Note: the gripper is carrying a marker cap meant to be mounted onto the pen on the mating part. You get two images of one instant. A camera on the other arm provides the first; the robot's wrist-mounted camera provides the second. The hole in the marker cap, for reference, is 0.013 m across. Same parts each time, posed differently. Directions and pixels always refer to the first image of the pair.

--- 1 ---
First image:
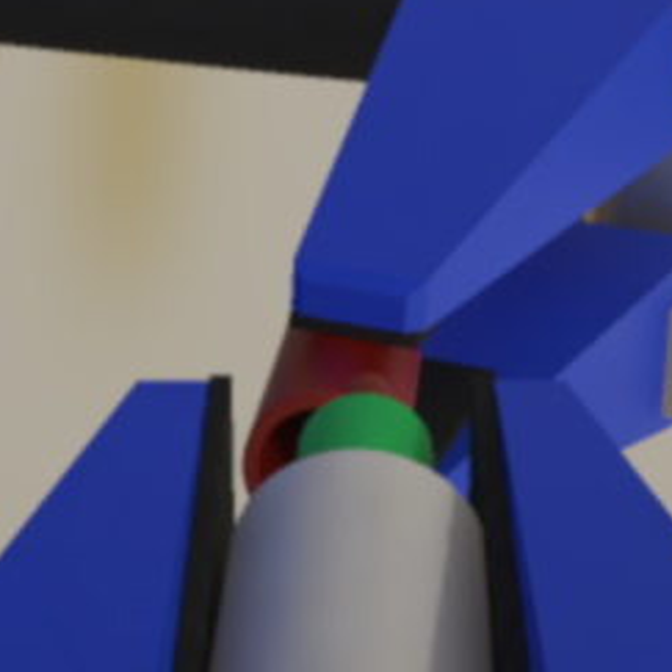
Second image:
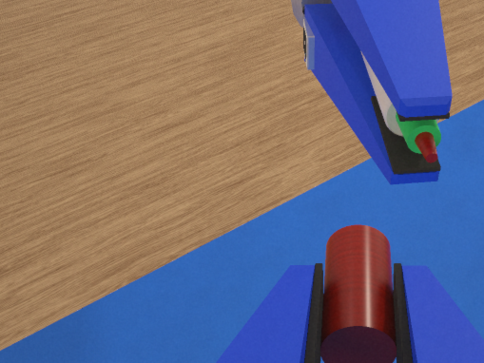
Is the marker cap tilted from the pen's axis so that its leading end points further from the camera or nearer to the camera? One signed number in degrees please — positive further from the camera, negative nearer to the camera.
-9
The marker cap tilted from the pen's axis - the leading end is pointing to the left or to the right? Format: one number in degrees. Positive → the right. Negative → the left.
-4
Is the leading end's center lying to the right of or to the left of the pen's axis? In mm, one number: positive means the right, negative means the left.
-3.7
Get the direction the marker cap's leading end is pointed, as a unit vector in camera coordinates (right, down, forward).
[-0.09, 0.11, -0.99]
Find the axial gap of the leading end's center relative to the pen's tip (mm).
26.1 mm

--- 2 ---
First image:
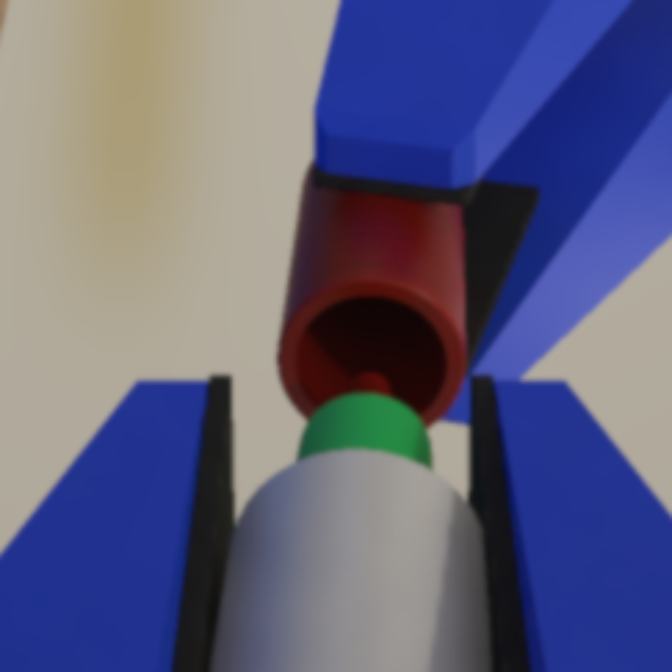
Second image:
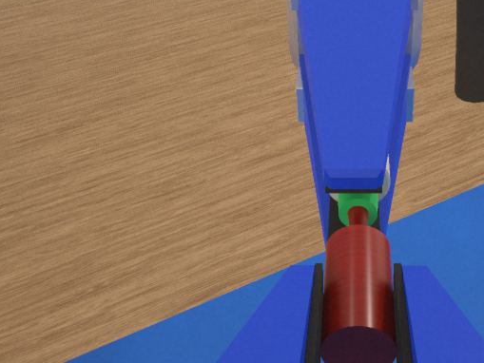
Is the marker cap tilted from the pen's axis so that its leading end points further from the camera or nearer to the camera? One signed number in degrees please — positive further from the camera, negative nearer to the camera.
0
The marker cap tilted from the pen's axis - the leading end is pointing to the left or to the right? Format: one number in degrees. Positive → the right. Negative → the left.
0
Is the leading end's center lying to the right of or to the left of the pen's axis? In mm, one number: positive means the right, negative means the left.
0.0
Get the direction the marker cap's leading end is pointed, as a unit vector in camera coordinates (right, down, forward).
[-0.04, 0.28, -0.96]
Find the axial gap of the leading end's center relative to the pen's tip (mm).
4.2 mm

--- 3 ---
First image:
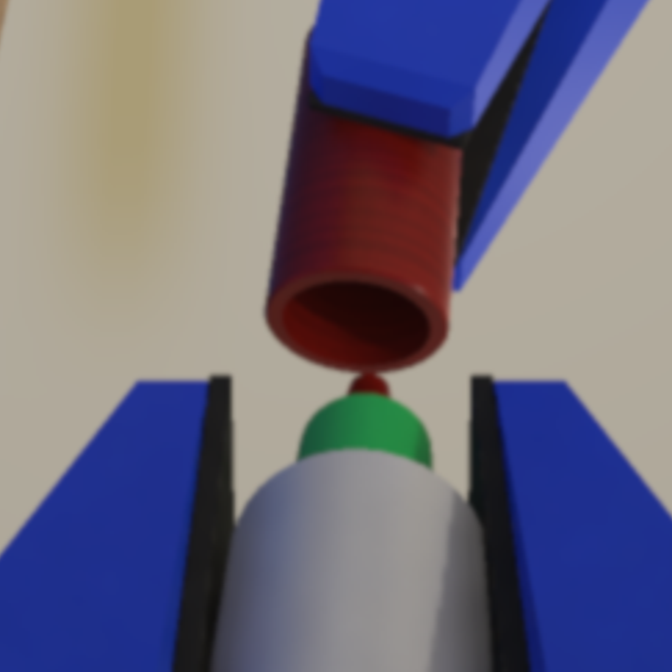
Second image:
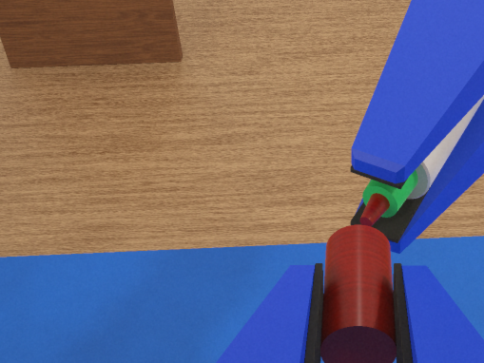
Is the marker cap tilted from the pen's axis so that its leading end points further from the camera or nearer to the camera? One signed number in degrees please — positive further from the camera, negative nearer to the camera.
27
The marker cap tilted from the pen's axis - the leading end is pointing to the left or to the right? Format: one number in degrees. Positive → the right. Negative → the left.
-2
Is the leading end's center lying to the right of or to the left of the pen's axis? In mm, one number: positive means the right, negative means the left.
-1.5
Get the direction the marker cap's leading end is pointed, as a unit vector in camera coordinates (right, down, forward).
[-0.10, 0.68, -0.73]
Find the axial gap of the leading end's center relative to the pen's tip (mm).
7.7 mm

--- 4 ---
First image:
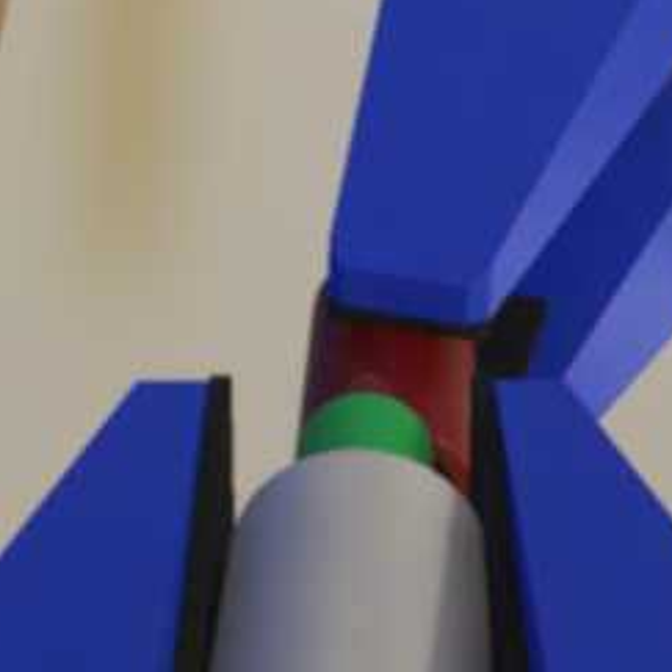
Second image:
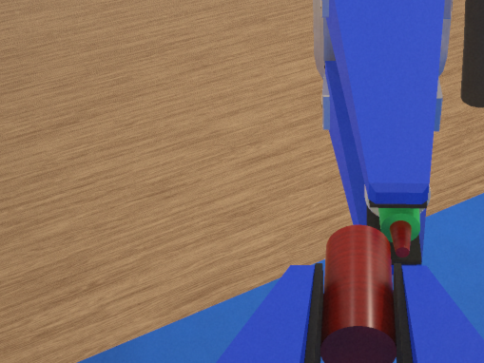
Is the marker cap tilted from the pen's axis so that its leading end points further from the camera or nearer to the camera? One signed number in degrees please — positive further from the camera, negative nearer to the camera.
0
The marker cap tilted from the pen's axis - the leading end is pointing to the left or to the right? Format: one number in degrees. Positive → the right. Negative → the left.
0
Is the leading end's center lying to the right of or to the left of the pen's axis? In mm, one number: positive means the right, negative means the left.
1.7
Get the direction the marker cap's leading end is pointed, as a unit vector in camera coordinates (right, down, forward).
[-0.04, 0.28, -0.96]
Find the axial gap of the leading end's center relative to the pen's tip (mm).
0.2 mm

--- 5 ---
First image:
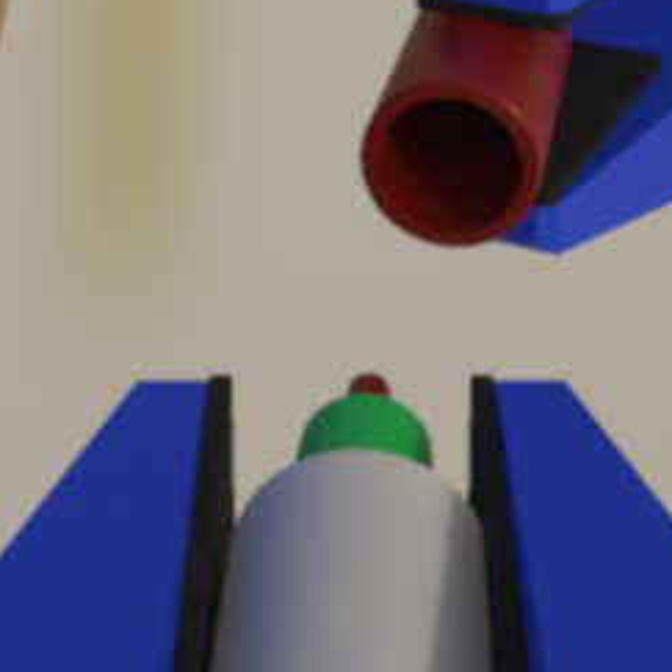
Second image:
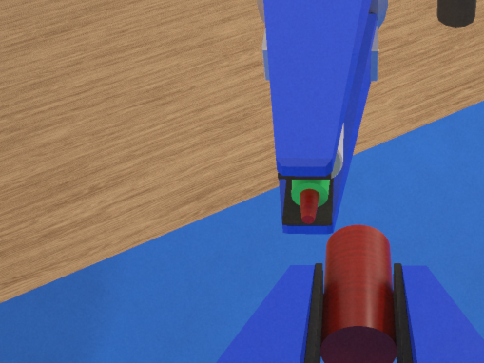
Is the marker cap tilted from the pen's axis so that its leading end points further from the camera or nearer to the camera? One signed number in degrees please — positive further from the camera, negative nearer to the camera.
0
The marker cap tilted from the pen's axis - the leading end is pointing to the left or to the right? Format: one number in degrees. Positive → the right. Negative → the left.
-9
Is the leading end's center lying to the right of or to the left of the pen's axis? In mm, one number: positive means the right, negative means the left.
6.3
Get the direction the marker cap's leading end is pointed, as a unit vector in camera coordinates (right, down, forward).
[-0.19, 0.27, -0.94]
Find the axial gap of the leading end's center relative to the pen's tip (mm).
14.5 mm

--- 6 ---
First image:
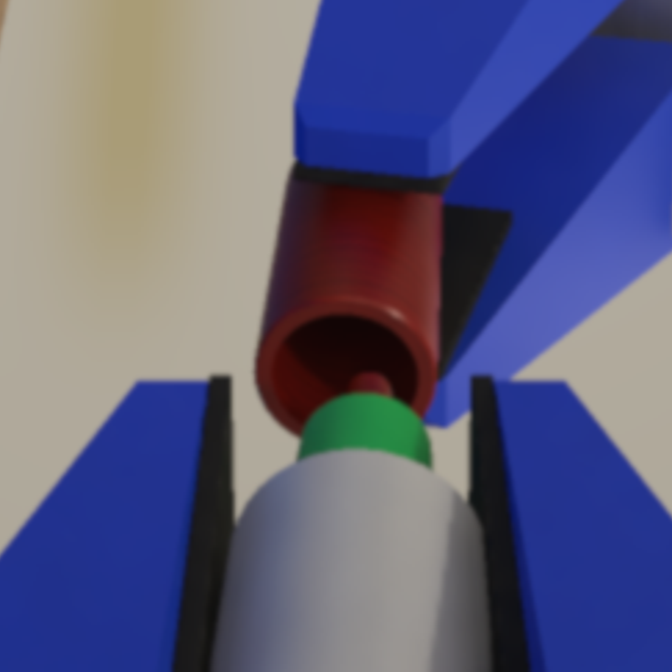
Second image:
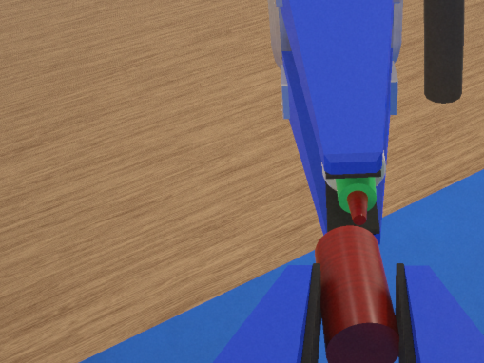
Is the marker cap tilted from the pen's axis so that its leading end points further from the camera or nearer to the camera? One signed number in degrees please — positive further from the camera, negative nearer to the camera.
4
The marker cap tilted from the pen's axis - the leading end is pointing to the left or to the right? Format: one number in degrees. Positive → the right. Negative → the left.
-1
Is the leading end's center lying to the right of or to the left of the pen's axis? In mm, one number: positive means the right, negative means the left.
-2.2
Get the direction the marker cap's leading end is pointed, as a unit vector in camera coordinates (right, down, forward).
[-0.06, 0.34, -0.94]
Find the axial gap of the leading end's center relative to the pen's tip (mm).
8.3 mm
